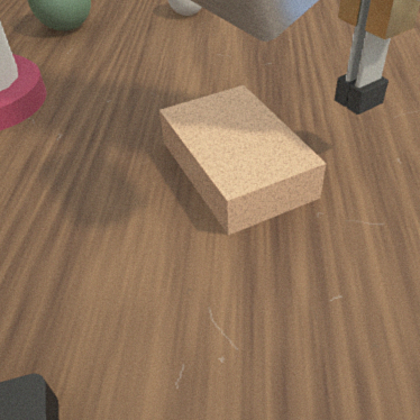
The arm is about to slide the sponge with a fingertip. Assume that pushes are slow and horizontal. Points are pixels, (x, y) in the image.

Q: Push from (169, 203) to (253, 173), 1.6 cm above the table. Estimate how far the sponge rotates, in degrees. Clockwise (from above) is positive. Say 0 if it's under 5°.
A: -30
